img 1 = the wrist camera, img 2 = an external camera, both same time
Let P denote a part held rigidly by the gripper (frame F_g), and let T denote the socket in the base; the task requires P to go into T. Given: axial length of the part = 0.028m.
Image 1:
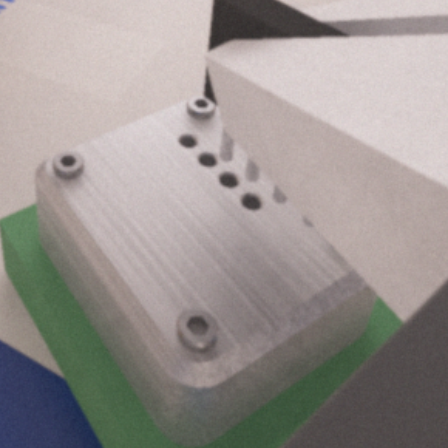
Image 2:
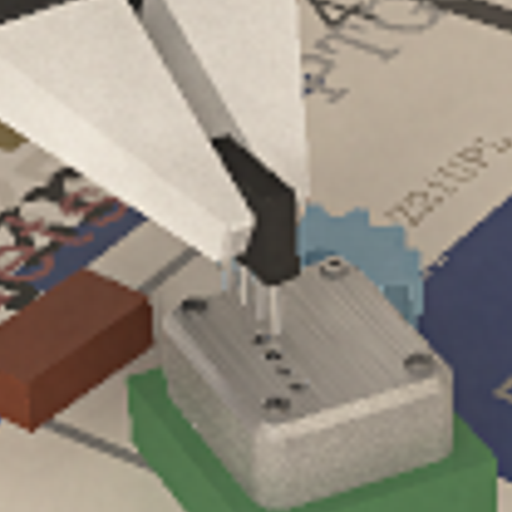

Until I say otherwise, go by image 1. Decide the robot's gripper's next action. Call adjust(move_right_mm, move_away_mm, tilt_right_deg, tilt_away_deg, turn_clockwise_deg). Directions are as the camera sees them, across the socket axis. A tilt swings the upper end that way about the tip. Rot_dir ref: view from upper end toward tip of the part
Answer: adjust(-7.2, 6.4, 0, 0, 6)
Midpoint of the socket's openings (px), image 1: (218, 169)
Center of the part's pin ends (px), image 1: (265, 187)
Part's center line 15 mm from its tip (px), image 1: (280, 107)
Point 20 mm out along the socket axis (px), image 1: (230, 68)
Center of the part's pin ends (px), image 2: (253, 309)
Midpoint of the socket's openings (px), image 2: (279, 361)
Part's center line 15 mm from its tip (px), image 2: (249, 234)
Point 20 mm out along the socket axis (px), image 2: (274, 261)
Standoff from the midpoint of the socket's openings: 5 mm
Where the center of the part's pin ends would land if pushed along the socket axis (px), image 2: (254, 332)
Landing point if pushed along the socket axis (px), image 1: (261, 210)
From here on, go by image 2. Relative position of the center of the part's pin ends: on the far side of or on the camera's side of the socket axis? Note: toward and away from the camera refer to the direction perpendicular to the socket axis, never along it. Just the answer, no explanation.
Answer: Far side
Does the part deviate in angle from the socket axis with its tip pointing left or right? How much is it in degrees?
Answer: 0 degrees
